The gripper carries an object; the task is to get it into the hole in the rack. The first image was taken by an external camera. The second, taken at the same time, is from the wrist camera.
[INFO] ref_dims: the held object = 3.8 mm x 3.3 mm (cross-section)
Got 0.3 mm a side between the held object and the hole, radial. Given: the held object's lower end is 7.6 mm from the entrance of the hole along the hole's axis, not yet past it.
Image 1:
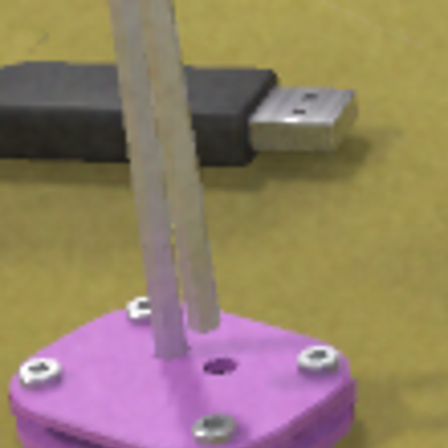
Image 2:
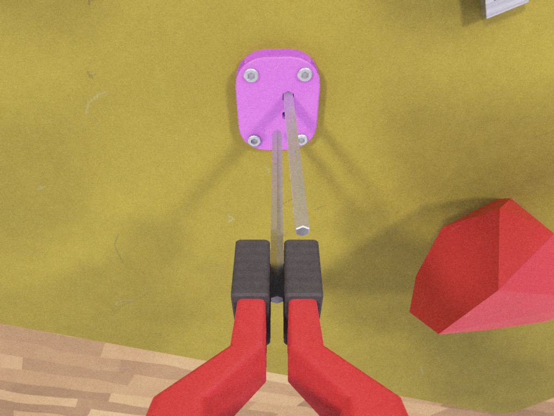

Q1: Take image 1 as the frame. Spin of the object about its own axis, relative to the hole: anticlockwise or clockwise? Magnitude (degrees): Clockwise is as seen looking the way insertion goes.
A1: 0°

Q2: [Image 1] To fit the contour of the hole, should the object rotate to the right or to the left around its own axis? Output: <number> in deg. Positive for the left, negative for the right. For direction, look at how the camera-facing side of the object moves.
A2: 0

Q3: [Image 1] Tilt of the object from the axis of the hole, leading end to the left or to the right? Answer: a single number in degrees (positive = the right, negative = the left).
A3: 1

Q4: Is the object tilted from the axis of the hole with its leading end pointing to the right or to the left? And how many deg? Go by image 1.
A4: Right, 1°

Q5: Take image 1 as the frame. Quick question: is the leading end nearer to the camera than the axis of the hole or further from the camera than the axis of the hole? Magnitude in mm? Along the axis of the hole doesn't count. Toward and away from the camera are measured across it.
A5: Nearer, 4.6 mm
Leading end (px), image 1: [205, 326]
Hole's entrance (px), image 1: [220, 366]
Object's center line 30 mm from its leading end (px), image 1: [167, 82]
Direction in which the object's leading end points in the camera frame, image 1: [0.03, 0.89, 0.46]
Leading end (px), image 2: [277, 133]
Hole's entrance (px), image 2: [287, 115]
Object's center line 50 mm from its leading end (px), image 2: [277, 246]
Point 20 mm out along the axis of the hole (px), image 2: [291, 149]
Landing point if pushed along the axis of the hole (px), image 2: [276, 121]
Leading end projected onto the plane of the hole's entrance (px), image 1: [212, 386]

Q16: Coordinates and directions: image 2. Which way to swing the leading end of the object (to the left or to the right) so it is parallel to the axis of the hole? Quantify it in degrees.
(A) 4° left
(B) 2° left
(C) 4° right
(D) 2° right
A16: B
